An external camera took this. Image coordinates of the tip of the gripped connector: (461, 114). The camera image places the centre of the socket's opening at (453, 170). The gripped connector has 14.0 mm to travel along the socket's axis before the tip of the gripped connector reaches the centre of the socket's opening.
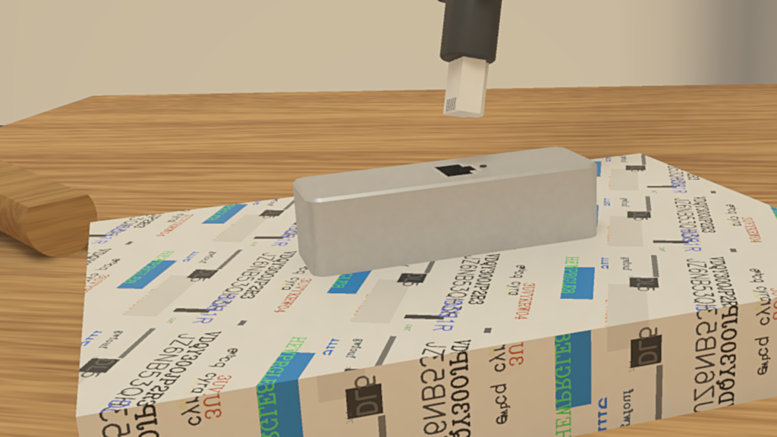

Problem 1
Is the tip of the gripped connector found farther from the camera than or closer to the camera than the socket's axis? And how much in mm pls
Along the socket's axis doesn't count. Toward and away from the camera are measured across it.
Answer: farther, 7.0 mm

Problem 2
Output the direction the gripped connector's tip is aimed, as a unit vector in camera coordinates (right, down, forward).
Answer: [-0.11, 0.99, -0.01]

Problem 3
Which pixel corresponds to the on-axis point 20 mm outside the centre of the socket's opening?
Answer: (450, 97)

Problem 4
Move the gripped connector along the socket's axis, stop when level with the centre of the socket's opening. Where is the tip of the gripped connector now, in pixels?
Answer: (463, 164)

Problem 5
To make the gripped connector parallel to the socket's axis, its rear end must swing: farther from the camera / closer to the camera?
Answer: closer

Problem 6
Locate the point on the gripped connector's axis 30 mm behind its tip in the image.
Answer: (473, 6)

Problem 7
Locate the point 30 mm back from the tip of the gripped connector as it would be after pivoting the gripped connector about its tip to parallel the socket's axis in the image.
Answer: (457, 3)

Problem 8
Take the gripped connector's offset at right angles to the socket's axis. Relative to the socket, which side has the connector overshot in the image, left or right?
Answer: Right

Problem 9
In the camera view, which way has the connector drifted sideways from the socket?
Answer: To the right

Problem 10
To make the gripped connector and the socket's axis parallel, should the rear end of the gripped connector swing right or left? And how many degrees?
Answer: left, 8°

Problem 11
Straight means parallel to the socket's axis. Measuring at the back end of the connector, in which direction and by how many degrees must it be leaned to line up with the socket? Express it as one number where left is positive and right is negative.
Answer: +8°

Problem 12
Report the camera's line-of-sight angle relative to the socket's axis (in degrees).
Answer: 76°
